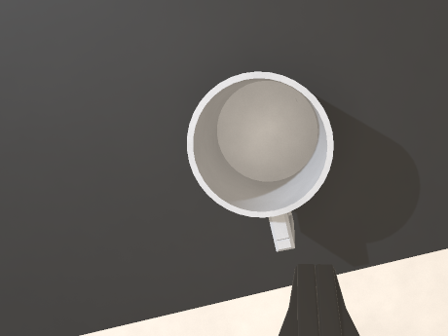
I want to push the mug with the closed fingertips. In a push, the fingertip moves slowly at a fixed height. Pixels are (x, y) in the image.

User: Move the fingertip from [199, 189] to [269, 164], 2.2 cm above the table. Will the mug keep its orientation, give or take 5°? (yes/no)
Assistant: no
